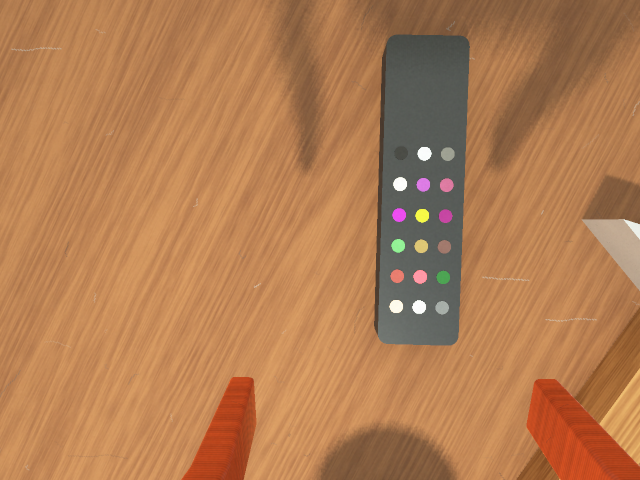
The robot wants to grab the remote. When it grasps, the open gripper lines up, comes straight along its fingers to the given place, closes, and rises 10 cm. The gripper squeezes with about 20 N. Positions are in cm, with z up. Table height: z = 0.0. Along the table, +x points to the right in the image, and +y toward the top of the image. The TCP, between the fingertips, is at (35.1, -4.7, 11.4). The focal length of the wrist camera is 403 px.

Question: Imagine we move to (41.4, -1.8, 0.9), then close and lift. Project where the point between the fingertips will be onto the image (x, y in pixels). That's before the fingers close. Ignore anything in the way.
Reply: (478, 265)

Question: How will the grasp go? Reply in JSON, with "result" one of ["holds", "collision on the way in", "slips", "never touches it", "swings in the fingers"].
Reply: {"result": "collision on the way in"}

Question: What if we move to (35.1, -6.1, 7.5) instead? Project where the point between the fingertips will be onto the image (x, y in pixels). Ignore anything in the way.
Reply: (375, 394)
